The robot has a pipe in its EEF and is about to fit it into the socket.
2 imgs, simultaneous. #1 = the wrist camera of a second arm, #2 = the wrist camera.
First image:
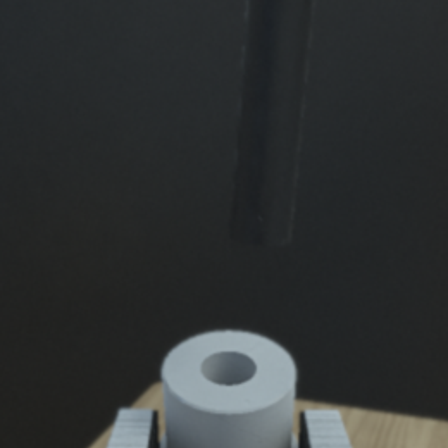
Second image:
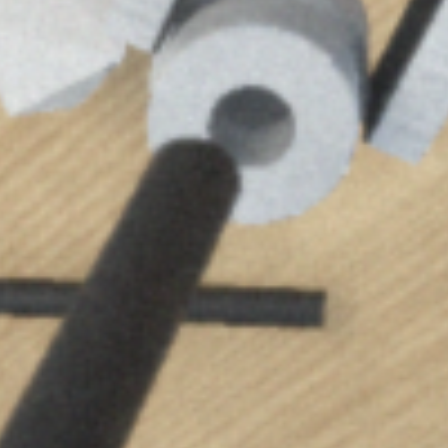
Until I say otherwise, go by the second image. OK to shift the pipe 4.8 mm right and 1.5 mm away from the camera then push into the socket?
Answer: No. Tilt the pipe's rear end 7 degrees right and 12 degrees towards the camera, pivoting on its leading end. Then make that move, and slide it straight in.
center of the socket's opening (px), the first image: (228,367)
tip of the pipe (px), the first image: (259,238)
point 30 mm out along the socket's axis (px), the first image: (228,217)
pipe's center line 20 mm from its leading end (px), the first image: (270,111)
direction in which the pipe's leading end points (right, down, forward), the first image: [-0.06, 0.96, 0.29]
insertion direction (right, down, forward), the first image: [0.02, 0.86, 0.50]
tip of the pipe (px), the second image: (194,178)
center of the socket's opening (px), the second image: (251,127)
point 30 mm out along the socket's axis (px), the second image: (236,212)
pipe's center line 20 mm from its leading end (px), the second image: (144,279)
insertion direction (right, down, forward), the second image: [0.24, -0.34, 0.91]
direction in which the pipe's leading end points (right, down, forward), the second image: [0.37, -0.50, 0.78]
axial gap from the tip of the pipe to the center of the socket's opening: 26.5 mm
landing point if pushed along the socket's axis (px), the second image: (212,107)
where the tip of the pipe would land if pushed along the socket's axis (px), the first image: (256,369)
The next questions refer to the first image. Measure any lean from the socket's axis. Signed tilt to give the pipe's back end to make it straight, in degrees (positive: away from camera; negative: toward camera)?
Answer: -14°
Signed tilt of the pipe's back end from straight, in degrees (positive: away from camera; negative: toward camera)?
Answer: +14°
